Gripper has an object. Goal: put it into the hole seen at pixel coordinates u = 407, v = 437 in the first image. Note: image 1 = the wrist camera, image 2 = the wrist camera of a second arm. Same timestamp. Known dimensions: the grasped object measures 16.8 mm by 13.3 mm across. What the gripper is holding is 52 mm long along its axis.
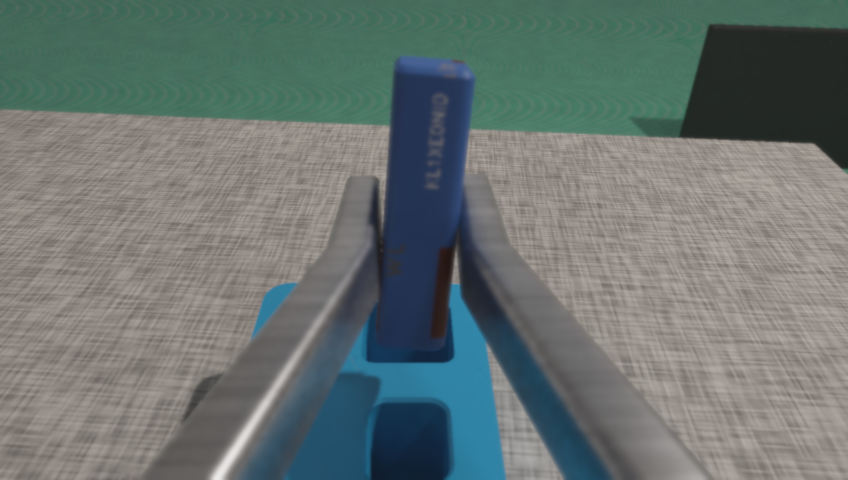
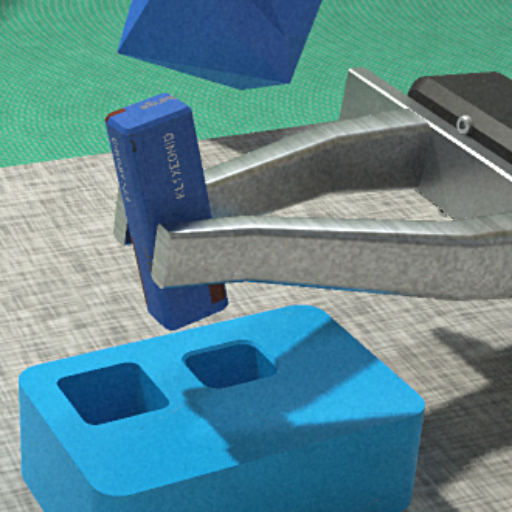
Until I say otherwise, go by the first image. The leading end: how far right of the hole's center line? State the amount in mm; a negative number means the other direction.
+0.1

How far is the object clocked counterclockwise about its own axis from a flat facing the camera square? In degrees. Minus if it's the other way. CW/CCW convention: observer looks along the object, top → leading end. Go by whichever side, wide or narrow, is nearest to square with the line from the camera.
+3

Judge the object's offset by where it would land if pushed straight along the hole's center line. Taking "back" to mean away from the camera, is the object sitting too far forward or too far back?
too far back

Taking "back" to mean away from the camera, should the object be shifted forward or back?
forward

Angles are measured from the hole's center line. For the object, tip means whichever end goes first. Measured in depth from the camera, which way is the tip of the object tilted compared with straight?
Toward the camera

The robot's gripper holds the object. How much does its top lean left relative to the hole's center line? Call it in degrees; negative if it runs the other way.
-4

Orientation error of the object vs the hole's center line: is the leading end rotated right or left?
left
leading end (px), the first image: (409, 329)
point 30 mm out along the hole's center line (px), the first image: (409, 323)
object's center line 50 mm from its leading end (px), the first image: (432, 74)
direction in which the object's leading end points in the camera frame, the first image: [-0.09, 0.92, 0.38]
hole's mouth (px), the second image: (230, 363)
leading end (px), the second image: (188, 310)
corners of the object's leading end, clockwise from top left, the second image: (150, 312), (205, 289), (227, 308), (171, 332)
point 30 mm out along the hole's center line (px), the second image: (237, 255)
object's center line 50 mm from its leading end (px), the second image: (148, 118)
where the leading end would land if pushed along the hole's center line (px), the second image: (186, 373)
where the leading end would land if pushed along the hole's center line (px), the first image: (408, 391)
